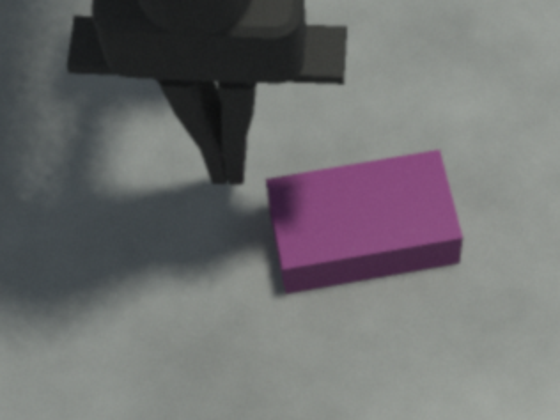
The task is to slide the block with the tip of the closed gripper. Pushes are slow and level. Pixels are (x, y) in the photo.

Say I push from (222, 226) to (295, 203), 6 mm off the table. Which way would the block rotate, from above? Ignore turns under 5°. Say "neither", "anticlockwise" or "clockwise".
clockwise

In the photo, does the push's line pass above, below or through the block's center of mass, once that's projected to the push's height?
Above it

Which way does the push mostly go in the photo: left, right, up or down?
right
